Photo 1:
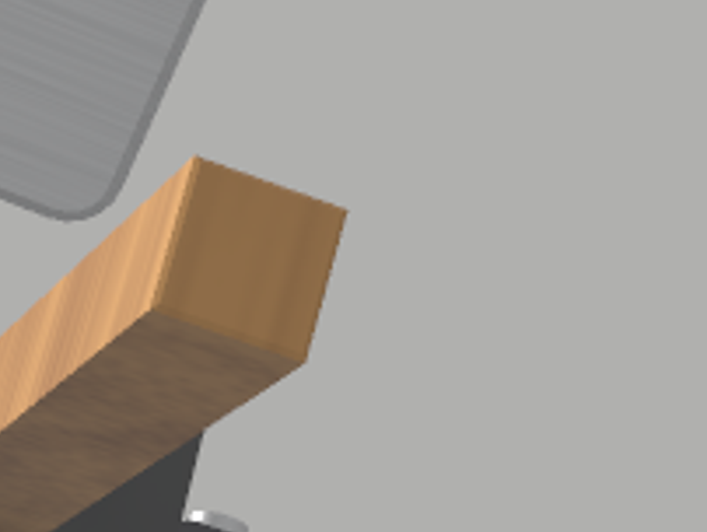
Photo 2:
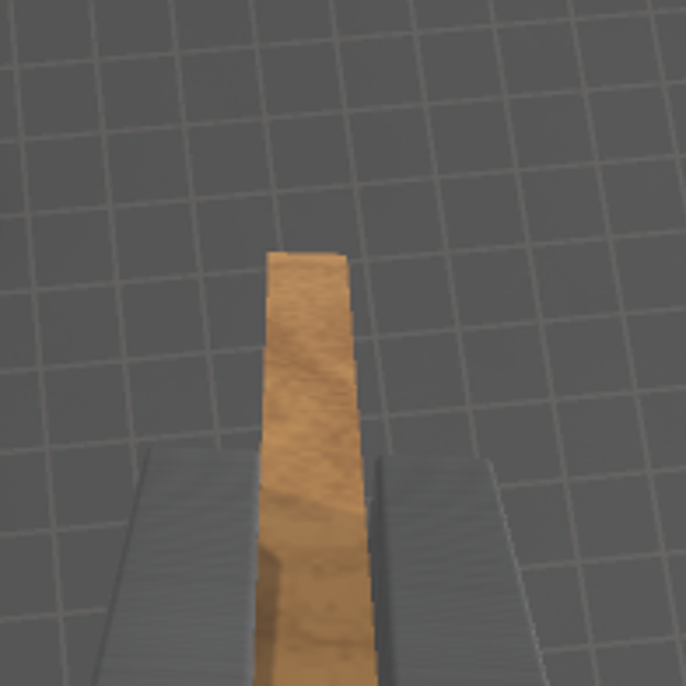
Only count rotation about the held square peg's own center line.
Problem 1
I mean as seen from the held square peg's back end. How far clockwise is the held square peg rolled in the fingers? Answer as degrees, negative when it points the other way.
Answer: 0
